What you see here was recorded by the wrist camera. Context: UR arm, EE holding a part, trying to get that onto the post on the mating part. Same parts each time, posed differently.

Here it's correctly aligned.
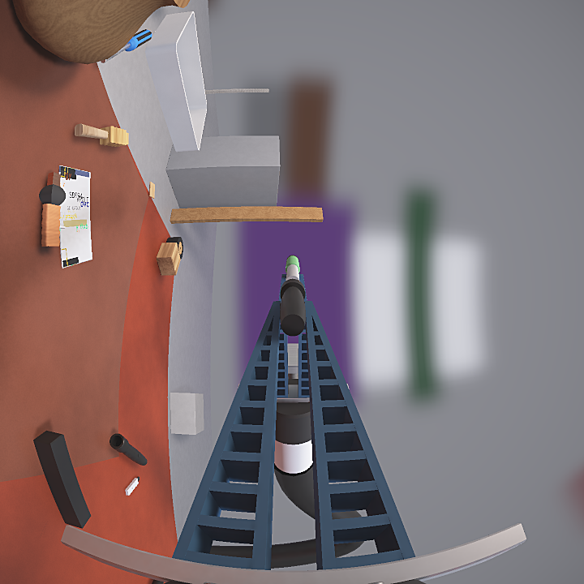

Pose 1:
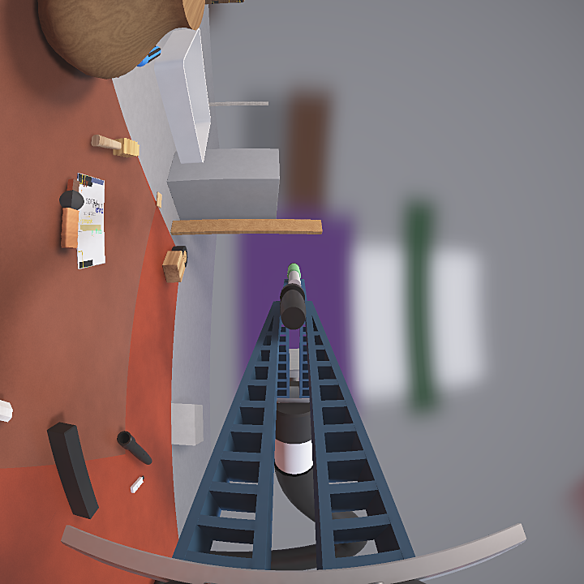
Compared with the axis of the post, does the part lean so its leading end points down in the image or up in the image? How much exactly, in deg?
3 deg down

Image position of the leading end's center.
[292, 294]

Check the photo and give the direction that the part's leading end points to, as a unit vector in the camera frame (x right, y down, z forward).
[0.00, -0.13, 0.99]

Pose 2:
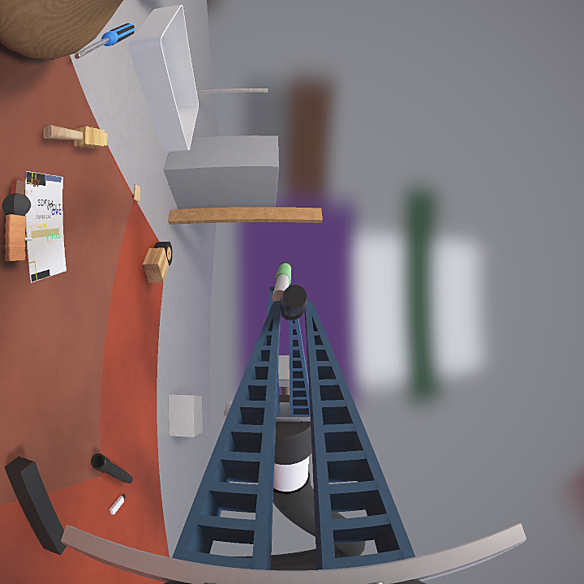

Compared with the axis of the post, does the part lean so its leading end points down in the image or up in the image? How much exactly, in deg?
20 deg down

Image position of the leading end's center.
[291, 309]

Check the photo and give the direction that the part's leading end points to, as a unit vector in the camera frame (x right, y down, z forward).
[-0.03, 0.13, 0.99]

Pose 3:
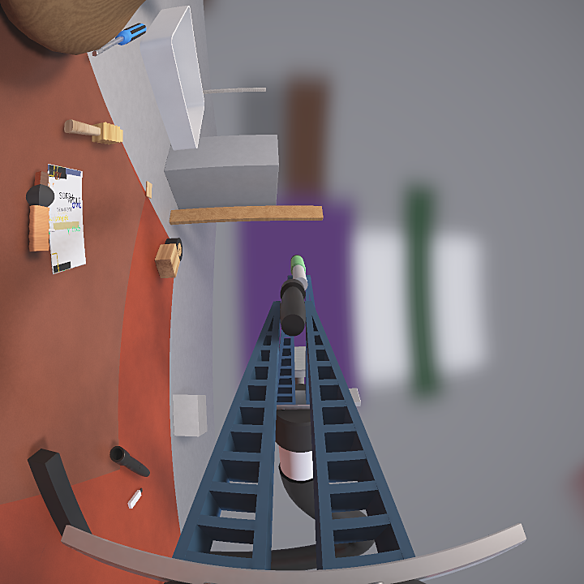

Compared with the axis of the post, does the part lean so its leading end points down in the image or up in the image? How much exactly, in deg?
0 deg

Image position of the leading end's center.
[292, 290]

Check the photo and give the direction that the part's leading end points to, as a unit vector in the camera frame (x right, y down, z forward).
[0.00, -0.22, 0.98]

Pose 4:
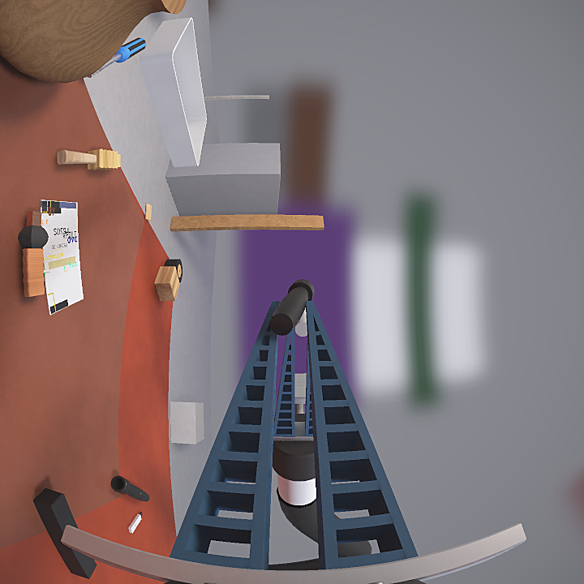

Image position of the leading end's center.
[302, 290]

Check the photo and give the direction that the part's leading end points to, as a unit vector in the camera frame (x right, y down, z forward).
[0.16, -0.21, 0.96]
